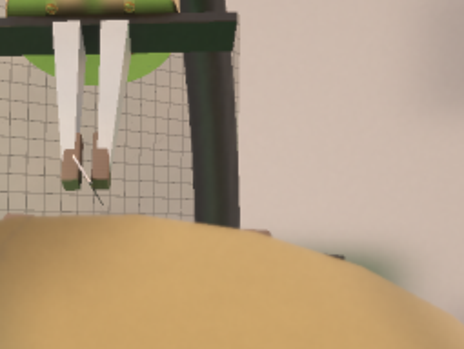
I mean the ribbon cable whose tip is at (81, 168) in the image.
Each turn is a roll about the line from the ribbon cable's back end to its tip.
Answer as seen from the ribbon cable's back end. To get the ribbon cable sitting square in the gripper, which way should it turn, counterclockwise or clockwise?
counterclockwise
